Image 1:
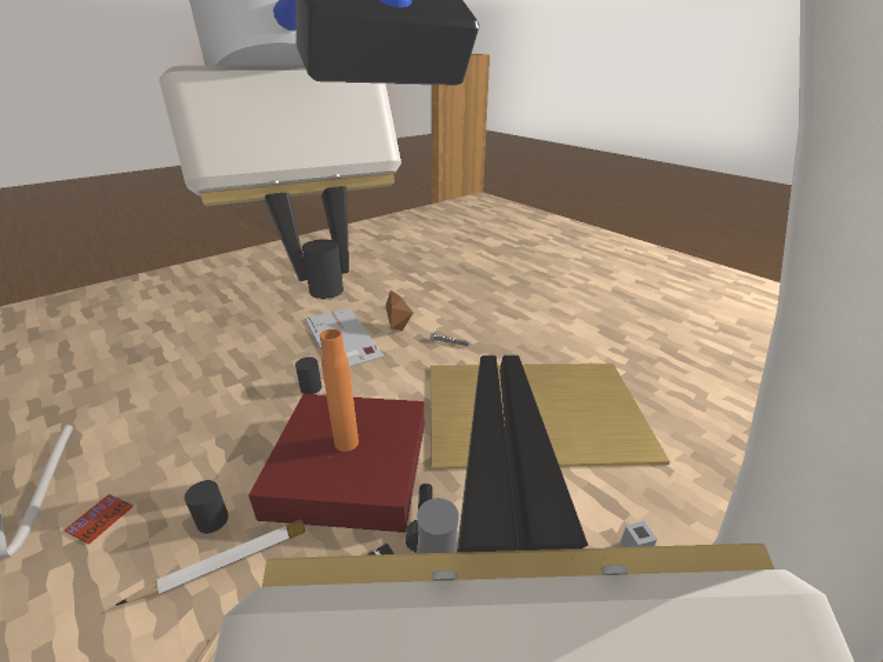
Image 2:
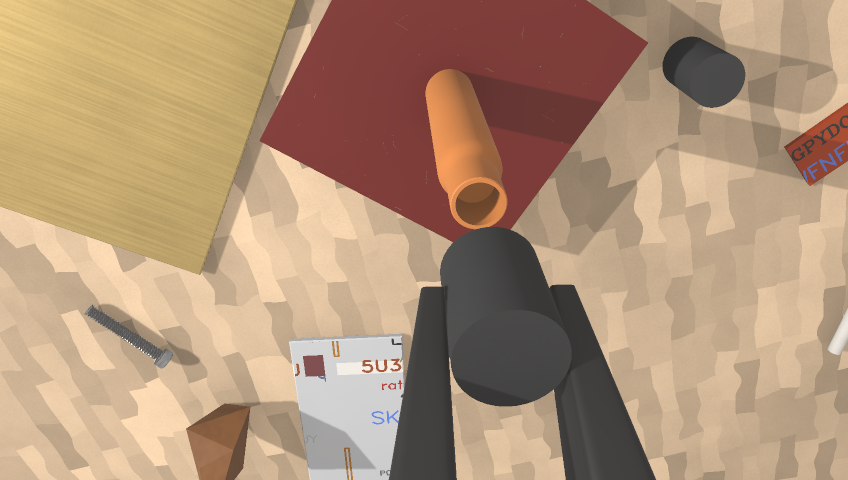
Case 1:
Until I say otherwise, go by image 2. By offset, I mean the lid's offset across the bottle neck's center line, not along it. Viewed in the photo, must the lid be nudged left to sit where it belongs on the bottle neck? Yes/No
No

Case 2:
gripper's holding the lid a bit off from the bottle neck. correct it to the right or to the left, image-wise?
to the right
